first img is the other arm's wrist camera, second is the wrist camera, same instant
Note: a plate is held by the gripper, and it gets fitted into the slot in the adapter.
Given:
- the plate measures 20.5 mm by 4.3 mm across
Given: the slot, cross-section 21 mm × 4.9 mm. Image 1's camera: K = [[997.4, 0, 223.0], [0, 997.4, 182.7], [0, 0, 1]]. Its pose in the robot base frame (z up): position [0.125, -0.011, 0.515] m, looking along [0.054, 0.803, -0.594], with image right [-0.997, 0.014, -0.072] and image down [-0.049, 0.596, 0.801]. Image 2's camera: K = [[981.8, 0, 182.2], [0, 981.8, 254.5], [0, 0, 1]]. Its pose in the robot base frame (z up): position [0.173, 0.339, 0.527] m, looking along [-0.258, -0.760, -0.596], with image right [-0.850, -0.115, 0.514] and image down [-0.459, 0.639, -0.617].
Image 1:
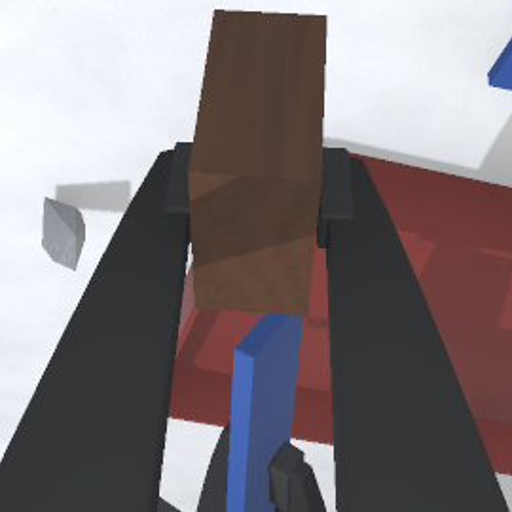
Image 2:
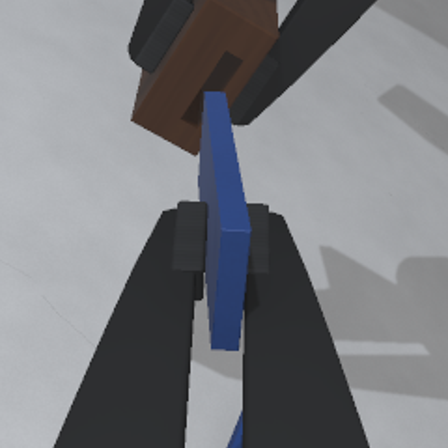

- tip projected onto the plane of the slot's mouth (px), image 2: (215, 84)
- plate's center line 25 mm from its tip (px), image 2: (216, 180)

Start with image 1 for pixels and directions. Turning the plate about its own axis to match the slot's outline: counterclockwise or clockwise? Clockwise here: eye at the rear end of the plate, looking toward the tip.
clockwise
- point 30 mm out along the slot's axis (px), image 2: (206, 151)
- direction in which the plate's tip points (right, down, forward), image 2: [-0.01, -0.43, 0.90]
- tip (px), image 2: (211, 137)
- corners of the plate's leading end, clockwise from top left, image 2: (204, 90), (225, 91), (217, 182), (197, 181)

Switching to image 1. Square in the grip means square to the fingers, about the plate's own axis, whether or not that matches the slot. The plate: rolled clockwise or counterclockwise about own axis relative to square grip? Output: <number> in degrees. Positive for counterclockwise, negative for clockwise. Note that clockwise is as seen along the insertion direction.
-2
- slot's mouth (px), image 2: (211, 90)
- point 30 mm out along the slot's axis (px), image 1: (271, 322)
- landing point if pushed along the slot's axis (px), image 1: (275, 233)

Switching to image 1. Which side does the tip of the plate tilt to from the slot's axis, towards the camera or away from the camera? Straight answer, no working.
away

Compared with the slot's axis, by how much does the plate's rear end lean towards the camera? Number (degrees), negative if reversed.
+10
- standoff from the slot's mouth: 27 mm
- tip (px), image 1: (271, 321)
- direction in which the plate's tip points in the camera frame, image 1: [0.03, -0.79, -0.61]
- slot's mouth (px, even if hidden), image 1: (276, 225)

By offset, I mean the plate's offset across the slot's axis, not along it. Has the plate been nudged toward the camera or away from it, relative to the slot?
Toward it

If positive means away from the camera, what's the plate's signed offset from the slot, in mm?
-2 mm

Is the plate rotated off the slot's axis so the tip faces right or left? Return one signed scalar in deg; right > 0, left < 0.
+1

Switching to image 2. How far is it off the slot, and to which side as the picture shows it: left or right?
1 mm to the right
